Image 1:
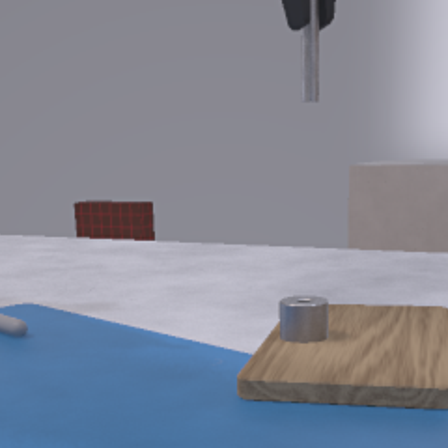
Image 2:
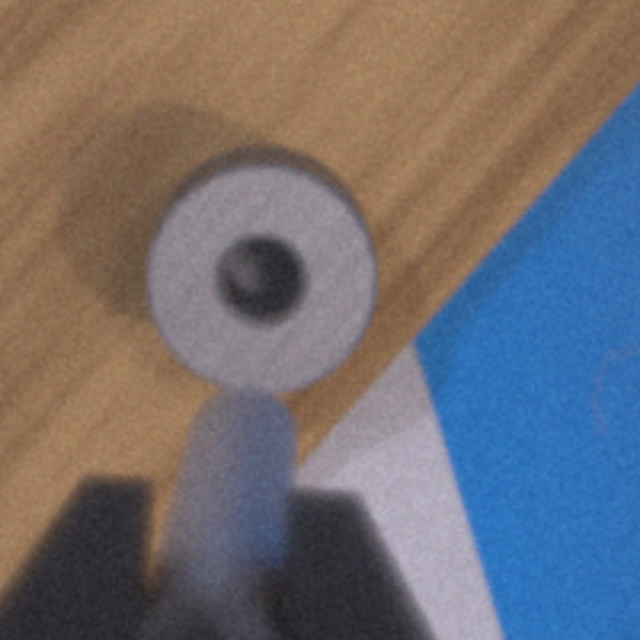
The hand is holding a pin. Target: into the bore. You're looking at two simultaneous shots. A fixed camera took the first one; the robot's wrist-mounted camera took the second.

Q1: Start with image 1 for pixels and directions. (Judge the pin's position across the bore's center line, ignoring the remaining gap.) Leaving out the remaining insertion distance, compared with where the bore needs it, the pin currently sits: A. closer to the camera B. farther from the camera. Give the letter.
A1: A
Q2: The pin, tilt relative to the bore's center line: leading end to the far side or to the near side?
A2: near side
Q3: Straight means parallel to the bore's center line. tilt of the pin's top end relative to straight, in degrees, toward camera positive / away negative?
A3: -4°
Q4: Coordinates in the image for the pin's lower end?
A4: (310, 102)
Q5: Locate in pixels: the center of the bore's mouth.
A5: (303, 300)
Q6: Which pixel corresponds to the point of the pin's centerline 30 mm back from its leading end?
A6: (310, 9)
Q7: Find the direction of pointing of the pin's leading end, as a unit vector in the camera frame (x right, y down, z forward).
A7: [0.02, 0.97, 0.22]
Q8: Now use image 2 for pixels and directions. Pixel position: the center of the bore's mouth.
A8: (262, 280)
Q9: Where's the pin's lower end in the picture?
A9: (243, 440)
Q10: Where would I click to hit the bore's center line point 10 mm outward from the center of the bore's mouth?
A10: (261, 301)
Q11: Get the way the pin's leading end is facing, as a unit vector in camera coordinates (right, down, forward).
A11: [0.02, -0.11, 0.99]
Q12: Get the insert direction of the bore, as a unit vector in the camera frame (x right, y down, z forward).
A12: [-0.02, -0.05, 1.00]
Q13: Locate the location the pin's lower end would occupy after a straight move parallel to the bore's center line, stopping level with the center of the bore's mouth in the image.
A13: (250, 245)
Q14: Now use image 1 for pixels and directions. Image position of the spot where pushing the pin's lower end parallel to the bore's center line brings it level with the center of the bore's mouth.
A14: (310, 301)
